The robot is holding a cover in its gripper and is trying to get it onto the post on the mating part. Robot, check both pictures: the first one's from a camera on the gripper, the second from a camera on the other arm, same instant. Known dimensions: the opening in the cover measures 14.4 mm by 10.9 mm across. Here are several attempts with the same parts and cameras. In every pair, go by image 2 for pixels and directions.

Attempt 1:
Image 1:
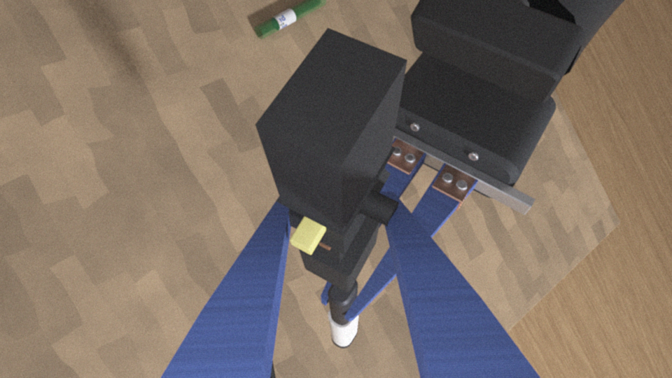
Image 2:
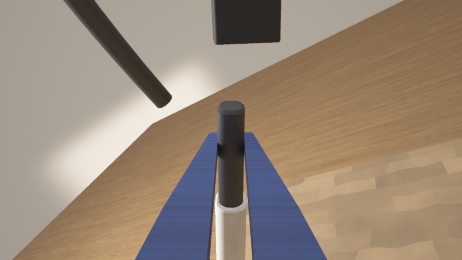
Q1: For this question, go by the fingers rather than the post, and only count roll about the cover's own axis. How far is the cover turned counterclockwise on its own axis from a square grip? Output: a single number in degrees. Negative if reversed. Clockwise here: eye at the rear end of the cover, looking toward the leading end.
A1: -32
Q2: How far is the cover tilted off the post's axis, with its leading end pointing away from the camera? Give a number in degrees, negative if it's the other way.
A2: -3
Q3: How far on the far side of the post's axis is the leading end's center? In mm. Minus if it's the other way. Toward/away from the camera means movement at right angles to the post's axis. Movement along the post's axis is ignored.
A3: -5.1
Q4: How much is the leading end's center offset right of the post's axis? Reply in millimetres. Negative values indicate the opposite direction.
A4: 4.3
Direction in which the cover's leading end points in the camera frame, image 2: [0.03, 0.94, 0.35]
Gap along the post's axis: 24.0 mm

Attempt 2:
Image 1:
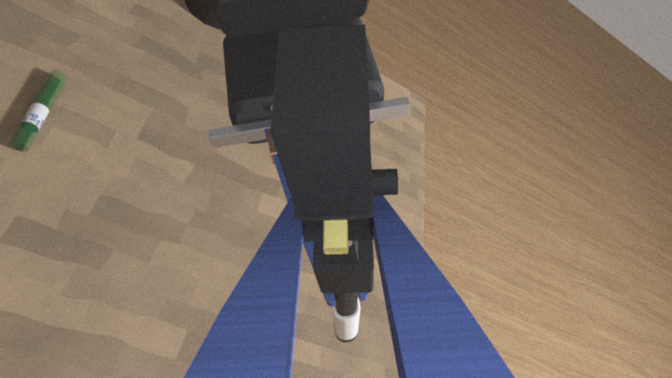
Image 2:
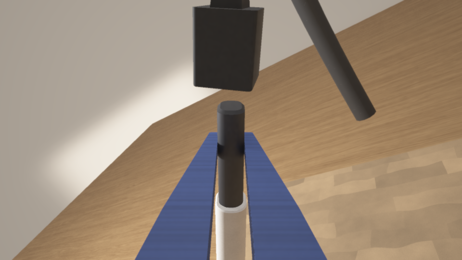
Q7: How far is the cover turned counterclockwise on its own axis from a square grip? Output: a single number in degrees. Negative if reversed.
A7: -2
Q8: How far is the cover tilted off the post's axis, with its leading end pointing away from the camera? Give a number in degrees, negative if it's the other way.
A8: 1
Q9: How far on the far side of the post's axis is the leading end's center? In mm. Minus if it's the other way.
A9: -1.6
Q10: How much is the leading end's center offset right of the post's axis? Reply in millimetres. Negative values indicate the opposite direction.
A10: -0.9
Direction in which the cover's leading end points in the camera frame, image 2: [-0.04, 0.91, 0.42]
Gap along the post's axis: 9.9 mm
